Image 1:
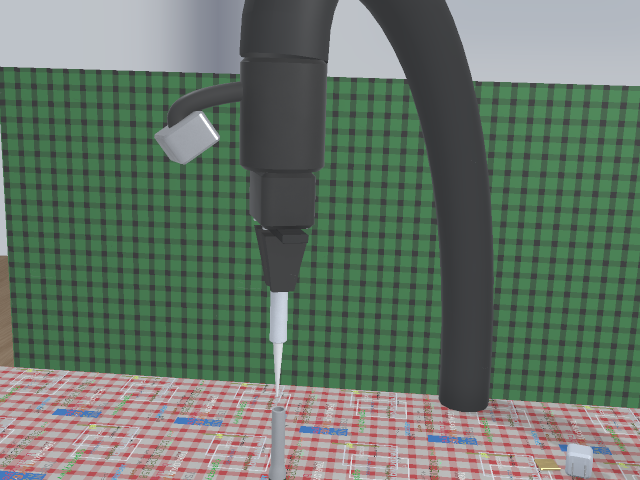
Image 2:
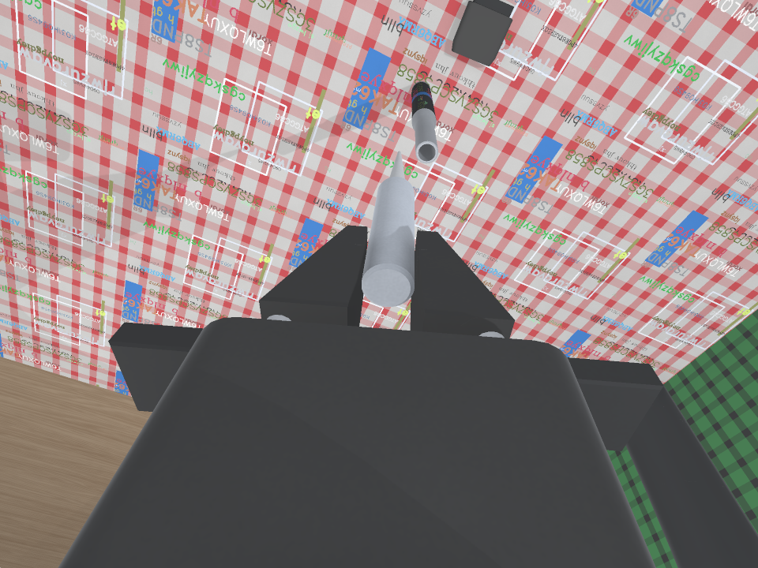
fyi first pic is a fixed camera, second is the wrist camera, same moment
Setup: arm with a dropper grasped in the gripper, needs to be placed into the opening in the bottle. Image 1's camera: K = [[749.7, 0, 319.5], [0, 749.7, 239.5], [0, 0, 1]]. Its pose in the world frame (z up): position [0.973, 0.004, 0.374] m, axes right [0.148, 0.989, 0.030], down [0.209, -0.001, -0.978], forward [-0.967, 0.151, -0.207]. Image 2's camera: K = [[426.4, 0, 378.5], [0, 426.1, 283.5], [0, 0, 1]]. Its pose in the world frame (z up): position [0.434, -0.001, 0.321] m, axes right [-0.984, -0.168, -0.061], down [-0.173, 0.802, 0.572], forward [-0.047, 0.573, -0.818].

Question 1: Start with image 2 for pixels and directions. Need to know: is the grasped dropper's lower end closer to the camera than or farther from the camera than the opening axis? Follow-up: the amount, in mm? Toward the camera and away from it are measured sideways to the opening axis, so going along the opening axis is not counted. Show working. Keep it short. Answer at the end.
Image 2: tip at [399, 152], opening at [426, 152]
Image 1: tip at [277, 396], opening at [278, 409]
Let g be the gap along the axis, d the offset away from image 2's camera, and s the offset to the right in image 2
s ≈ -12.7 mm
In image 2 it looks -1.5 mm out along the axis: 0.31 g + 0.95 d + 0.09 s = -1.5
In image 1 it looks 10.0 mm out along the axis: 0.91 g + 0.14 d + 0.4 s = 10.0
Solving: g = 17.5 mm, d = -6.1 mm
Answer: closer, 6.1 mm
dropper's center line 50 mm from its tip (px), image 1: [278, 335]
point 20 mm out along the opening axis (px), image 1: [279, 385]
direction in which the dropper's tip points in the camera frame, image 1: [-0.03, 0.98, 0.21]
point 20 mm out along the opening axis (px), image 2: [428, 167]
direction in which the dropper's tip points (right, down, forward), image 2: [0.07, -0.57, 0.82]
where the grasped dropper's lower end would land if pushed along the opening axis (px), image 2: [400, 141]
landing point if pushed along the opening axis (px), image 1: [276, 416]
